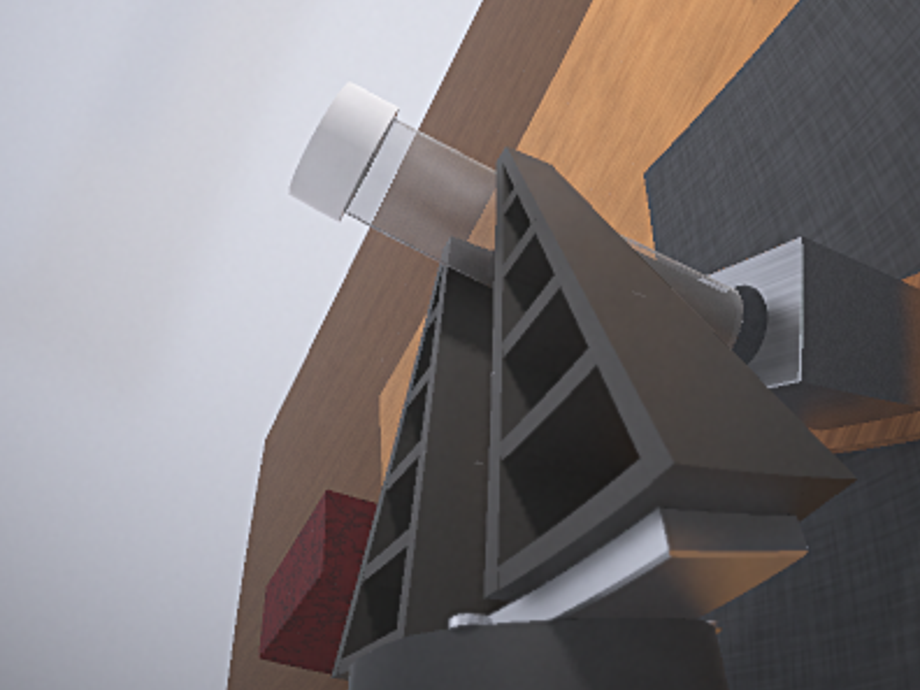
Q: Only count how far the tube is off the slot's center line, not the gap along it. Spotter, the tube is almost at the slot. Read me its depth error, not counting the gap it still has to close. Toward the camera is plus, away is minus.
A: +3 mm
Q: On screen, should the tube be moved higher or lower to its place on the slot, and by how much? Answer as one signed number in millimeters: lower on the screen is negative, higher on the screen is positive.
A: +2 mm
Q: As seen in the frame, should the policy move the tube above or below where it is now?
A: Above
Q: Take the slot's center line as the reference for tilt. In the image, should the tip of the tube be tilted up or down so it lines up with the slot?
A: up
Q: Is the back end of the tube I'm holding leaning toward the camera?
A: No.
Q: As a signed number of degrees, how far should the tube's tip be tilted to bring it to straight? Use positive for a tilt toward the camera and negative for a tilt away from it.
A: -9°
